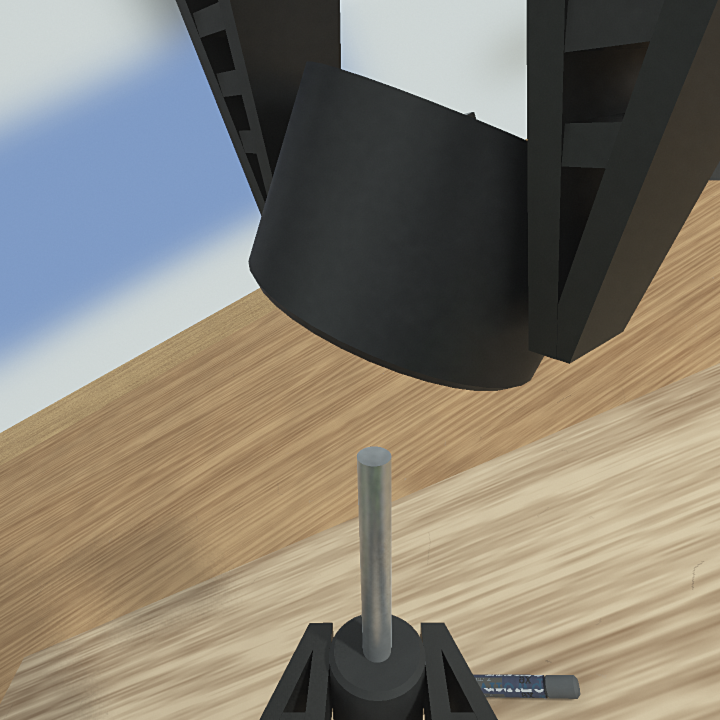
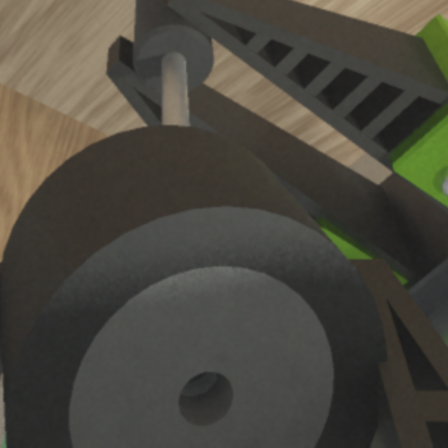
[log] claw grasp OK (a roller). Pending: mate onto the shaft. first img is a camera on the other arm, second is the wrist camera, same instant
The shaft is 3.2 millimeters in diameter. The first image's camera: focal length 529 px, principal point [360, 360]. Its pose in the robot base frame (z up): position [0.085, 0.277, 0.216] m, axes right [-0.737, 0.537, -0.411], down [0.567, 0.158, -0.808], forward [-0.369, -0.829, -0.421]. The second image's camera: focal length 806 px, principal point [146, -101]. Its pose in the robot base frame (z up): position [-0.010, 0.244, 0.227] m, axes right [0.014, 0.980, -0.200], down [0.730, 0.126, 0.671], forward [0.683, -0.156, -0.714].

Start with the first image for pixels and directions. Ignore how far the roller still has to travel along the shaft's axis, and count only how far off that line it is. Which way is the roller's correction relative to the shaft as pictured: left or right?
Left
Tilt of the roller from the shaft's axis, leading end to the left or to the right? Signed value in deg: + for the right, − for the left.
-21.9
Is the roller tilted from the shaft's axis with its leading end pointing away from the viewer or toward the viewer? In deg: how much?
toward, 1.2°
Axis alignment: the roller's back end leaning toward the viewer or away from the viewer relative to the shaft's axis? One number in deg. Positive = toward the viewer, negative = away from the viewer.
-1.2
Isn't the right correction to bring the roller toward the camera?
Yes
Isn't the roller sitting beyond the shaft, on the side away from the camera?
Yes
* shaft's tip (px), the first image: [374, 456]
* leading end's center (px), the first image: [391, 314]
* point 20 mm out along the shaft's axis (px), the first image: [370, 239]
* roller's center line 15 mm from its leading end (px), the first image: [460, 148]
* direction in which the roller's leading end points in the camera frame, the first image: [-0.35, 0.86, 0.38]
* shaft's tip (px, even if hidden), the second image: [178, 206]
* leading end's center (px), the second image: [153, 271]
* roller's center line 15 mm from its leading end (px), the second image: [200, 385]
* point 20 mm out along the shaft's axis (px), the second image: [185, 388]
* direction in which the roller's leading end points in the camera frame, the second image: [-0.21, -0.08, 0.97]
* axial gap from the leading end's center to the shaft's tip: 12.2 mm
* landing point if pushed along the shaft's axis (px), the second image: [153, 173]
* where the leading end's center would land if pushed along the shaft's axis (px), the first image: [391, 429]
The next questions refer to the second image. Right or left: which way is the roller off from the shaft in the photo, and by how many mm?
Left, 2.5 mm
